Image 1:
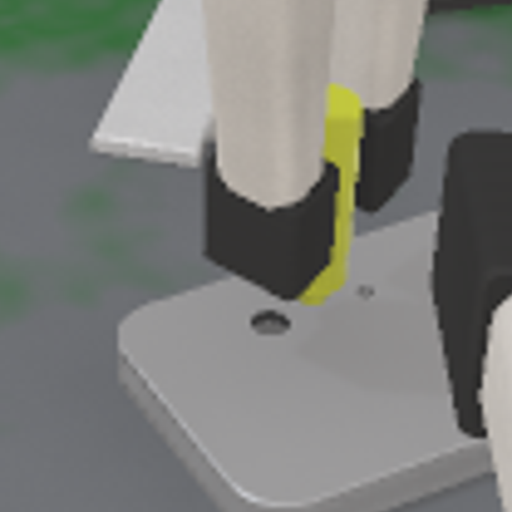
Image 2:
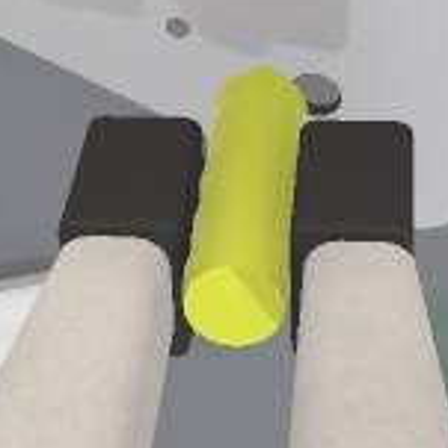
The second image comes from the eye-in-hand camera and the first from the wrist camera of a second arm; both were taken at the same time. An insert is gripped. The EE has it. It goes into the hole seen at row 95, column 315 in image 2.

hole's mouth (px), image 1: (270, 323)
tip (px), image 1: (312, 294)
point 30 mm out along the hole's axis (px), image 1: (280, 134)
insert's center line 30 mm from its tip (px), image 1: (326, 132)
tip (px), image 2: (264, 84)
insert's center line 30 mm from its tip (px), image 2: (238, 273)
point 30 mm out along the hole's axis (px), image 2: (243, 303)
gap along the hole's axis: 4.1 mm
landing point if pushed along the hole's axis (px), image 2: (273, 59)
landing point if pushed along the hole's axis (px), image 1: (310, 318)

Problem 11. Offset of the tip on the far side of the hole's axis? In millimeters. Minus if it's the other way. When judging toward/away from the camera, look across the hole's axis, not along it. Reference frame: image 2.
-2.4

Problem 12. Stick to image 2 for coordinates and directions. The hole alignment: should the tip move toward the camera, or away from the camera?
away

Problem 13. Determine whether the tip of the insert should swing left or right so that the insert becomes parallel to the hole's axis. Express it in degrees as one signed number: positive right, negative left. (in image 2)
7

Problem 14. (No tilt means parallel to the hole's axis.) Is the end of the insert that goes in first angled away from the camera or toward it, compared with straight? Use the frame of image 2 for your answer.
away
